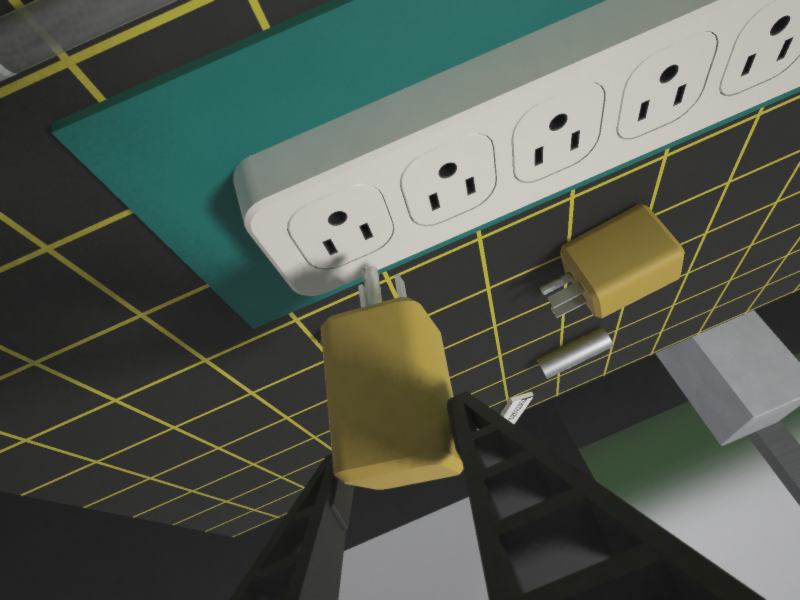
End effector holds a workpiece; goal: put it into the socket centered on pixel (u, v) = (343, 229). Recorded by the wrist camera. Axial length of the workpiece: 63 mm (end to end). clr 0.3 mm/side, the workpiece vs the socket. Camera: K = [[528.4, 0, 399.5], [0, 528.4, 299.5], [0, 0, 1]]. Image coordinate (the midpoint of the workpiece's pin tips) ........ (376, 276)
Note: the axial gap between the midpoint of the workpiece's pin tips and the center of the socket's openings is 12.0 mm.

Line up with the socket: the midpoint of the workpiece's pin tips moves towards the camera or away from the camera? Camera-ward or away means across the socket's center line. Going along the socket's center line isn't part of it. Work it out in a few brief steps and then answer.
Tip at (376, 276), socket at (343, 229)
Gap along the axis ≈ 12.0 mm
Pushed straight in, it lands at (365, 249)
Its miss has a component of 26.5 px away from the camera
Scale that way ≈ 1.98 px/mm
Offset = 26.5 / 1.98 = 13.4 mm
Answer: Towards

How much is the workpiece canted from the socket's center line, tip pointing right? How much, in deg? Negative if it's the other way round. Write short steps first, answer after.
Tip at (376, 276)
50 mm back along its center line: (398, 429)
If it were straight, that would be at (432, 414)
The difference has a component of 37.9 px left
At about 3.58 px/mm, that's 37.9 / 3.58 = 10.6 mm
Its tail end leans asin(10.6 / 50) = 12° that way, so its tip points right
Answer: 12

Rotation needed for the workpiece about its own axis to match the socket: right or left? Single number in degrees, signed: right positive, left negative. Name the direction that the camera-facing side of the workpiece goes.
6

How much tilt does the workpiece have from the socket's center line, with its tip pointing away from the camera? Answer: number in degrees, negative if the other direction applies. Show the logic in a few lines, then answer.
If it were straight, the workpiece would be seen about 55° from end-on
It's seen about 62° from end-on
Its tail end leans 62 - 55 = 7° away from the camera, so its tip points towards the camera
Answer: -7

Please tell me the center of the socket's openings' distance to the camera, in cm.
16.9 cm

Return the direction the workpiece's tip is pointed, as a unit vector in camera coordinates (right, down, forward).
[-0.15, -0.89, 0.43]

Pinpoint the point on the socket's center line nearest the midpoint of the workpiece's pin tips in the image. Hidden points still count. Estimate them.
(354, 257)

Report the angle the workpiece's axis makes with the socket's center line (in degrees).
14°
